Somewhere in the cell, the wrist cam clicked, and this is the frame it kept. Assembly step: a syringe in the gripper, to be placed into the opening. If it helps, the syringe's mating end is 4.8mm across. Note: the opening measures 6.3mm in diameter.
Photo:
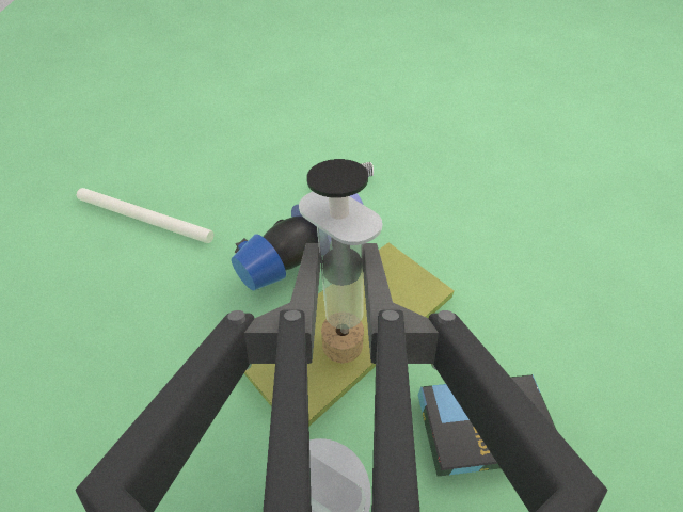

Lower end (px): [345, 330]
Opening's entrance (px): [342, 329]
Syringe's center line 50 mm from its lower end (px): [341, 248]
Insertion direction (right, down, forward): [0.00, 0.65, 0.76]
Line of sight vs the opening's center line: 31 degrees
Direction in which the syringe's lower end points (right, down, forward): [0.04, 0.71, 0.70]
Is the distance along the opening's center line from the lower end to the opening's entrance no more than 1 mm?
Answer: Yes
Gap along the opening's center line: 0.3 mm
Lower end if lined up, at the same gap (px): [342, 329]
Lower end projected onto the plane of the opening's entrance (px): [345, 330]
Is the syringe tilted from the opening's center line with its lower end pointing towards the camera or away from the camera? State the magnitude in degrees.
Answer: Towards, 5 degrees
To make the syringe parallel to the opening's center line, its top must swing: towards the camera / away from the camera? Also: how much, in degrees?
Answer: Towards, 5 degrees
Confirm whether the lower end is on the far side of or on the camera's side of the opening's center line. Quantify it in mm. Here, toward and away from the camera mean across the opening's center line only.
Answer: Camera's side, 0.2 mm
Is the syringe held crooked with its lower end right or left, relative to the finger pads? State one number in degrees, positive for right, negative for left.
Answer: 2
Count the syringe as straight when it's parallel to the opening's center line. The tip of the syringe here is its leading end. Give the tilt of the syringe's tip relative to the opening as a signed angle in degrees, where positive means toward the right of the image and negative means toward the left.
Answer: +2°
